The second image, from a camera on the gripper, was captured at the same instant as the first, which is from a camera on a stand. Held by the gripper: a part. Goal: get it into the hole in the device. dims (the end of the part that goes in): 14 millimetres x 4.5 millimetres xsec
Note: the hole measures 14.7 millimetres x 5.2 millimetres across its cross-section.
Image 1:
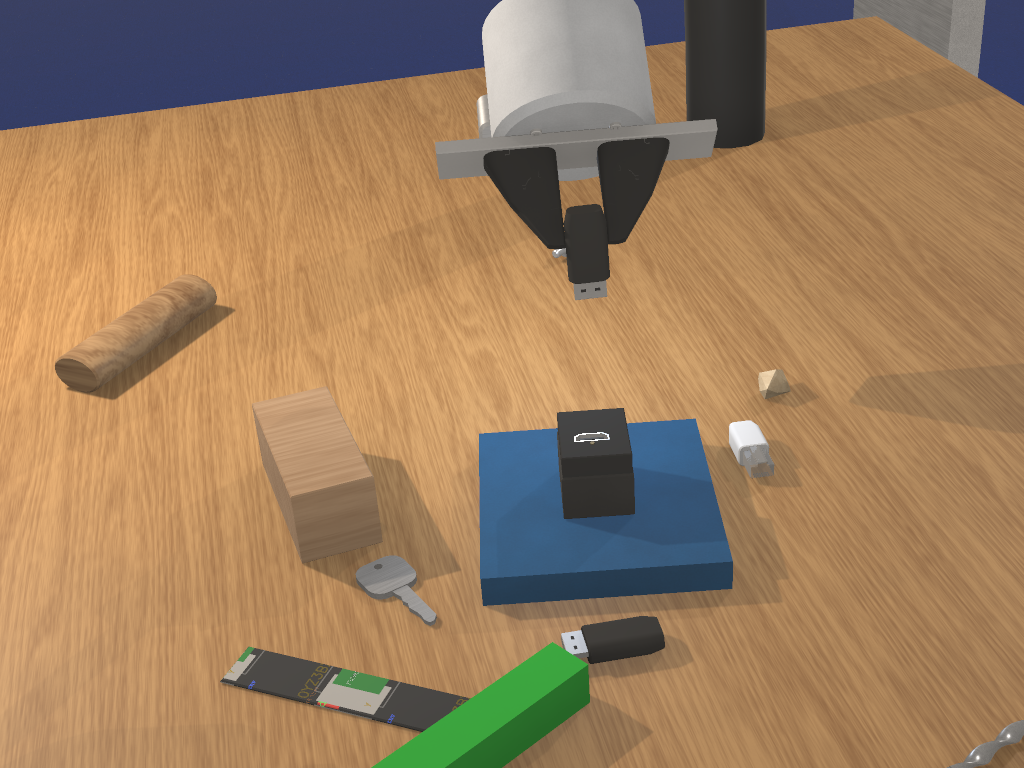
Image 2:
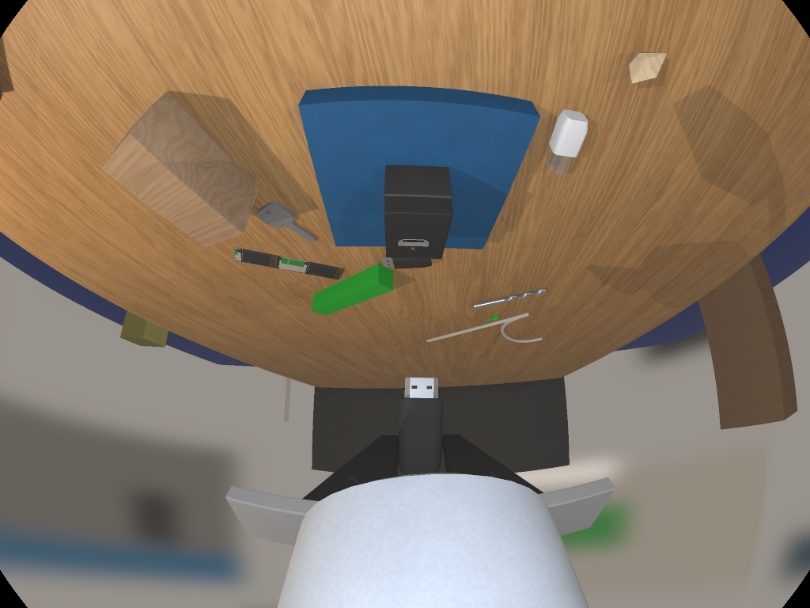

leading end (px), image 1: (590, 296)
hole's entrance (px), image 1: (591, 436)
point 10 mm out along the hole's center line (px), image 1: (590, 418)
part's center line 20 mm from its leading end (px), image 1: (587, 254)
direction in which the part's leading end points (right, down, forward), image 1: [0.10, 0.86, 0.50]
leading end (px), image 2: (421, 377)
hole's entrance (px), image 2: (413, 242)
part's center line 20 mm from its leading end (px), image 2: (420, 425)
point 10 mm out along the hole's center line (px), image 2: (413, 259)
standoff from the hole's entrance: 70 mm
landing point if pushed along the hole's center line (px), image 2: (418, 238)
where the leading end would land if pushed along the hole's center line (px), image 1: (596, 432)
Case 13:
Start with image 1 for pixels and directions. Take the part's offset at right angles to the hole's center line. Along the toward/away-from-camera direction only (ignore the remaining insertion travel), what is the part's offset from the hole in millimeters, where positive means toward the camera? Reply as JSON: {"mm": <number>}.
{"mm": -4}
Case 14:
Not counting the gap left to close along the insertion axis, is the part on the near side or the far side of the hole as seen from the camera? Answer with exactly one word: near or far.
far
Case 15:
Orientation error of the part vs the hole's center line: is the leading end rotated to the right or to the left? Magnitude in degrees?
2° right
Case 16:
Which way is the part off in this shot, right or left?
It's off to the right.
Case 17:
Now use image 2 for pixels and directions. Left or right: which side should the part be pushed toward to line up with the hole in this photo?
left
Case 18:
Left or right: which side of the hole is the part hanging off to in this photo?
right
